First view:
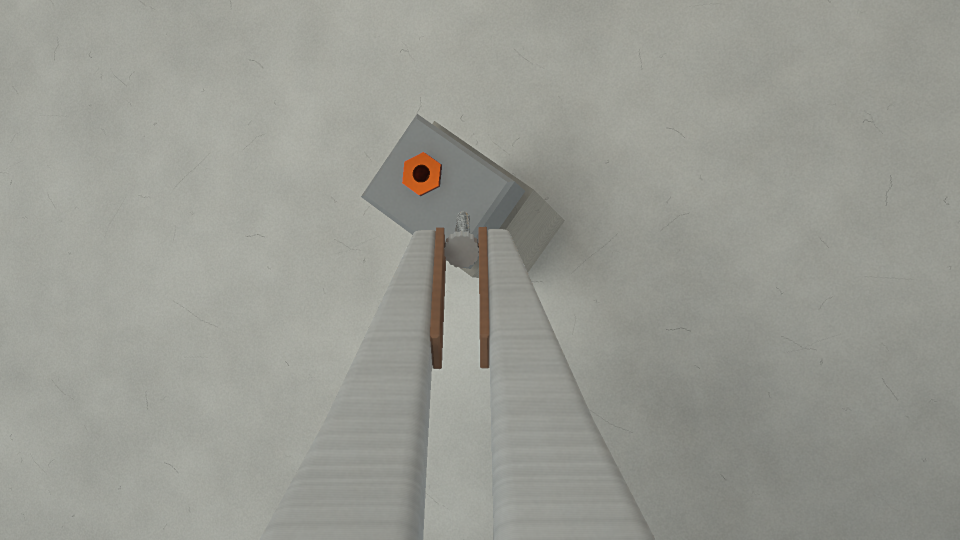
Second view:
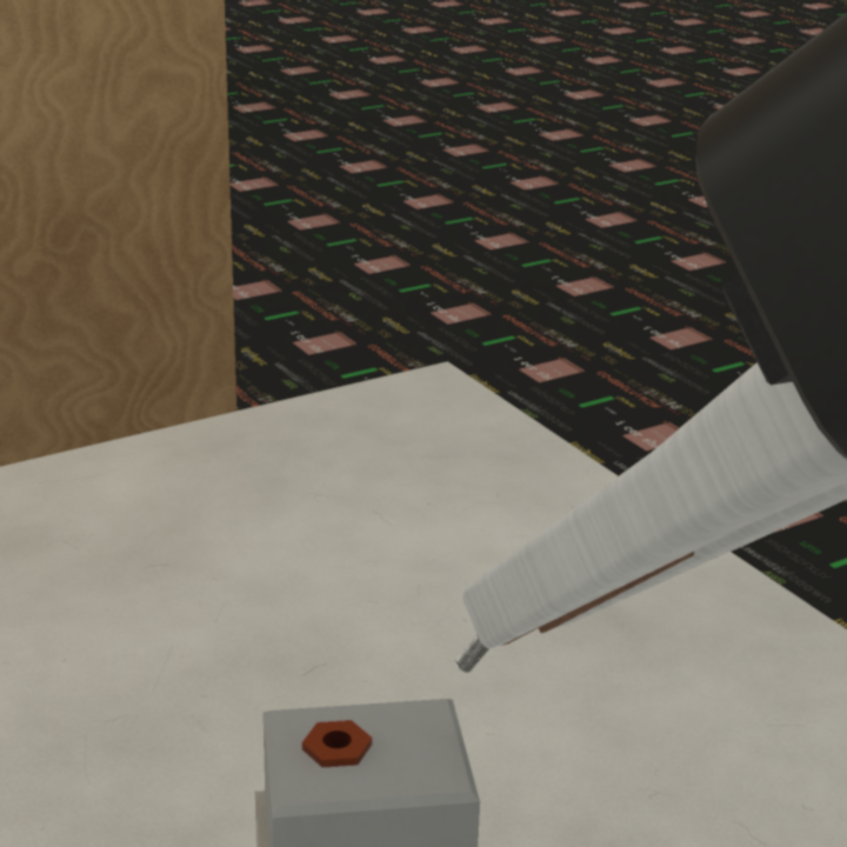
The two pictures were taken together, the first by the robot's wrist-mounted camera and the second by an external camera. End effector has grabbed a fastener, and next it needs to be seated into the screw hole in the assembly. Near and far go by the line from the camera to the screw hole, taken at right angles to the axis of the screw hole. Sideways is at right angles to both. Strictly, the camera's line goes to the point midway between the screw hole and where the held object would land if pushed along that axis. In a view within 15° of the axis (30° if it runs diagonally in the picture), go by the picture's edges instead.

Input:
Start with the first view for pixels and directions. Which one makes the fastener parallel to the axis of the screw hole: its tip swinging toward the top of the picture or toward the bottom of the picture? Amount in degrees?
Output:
down, 19°
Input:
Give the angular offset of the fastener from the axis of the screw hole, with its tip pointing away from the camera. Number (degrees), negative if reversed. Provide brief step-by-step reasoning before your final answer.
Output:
Tip at [463, 217]
10 mm back along its center line: [462, 235]
If it were straight, that would be at [451, 212]
The difference has a component of 18.0 px nearer to the camera
At about 4.63 px/mm, that's 18.0 / 4.63 = 3.9 mm
Its back end leans asin(3.9 / 10) = 23° that way, so its tip points further from the camera
So: 23
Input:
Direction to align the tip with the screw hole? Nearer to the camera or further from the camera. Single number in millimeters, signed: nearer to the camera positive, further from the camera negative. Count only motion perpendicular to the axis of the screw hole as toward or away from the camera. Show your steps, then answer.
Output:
The first view: tip at [463, 217], screw hole at [421, 173]
The second view: tip at [462, 665], screw hole at [337, 739]
Let g be the gap along the axis, d the offset away from the first view's camera, and s the offset downward in the first view
s ≈ 4.6 mm
In the first view it looks -12.7 mm out along the axis: 0.33 g + 0.94 d - 0.04 s = -12.7
In the second view it looks 10.6 mm out along the axis: 0.79 g - 0.15 d - 0.59 s = 10.6
Solving: g = 13.4 mm, d = -18.0 mm
So: -18.0
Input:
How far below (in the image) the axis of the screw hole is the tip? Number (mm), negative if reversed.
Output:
4.6
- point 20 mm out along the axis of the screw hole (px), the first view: [394, 158]
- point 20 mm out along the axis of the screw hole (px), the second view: [337, 629]
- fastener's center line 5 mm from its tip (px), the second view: [479, 645]
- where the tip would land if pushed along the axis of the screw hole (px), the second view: [459, 739]
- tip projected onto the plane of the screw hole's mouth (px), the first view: [476, 223]
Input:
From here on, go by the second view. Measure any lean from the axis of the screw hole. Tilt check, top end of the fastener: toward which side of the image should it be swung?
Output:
Left
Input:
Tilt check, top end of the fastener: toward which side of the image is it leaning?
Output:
Right
